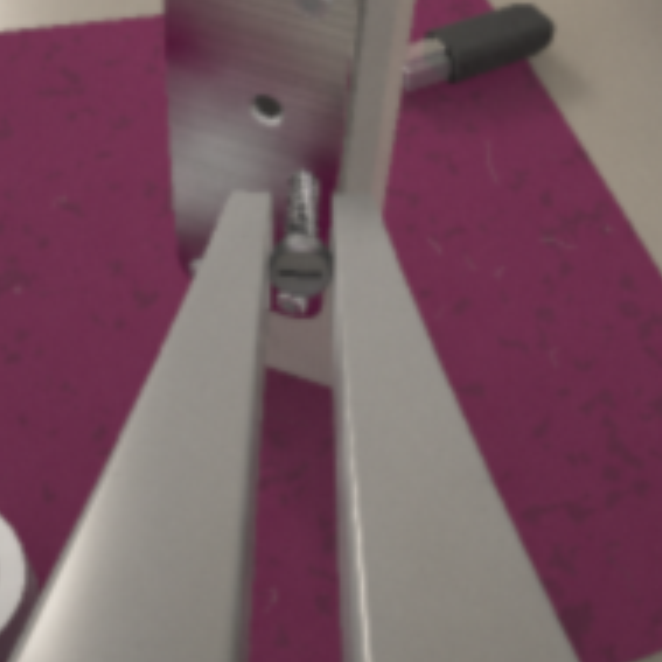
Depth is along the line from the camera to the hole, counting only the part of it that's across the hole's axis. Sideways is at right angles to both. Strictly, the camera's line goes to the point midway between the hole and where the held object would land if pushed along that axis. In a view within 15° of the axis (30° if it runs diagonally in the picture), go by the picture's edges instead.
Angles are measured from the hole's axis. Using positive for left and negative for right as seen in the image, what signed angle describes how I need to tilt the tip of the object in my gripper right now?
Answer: -12°
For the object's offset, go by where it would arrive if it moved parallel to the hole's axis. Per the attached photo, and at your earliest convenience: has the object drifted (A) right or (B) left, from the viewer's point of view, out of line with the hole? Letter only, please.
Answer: A
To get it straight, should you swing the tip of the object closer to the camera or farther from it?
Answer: closer
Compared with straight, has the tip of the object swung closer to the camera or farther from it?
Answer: farther
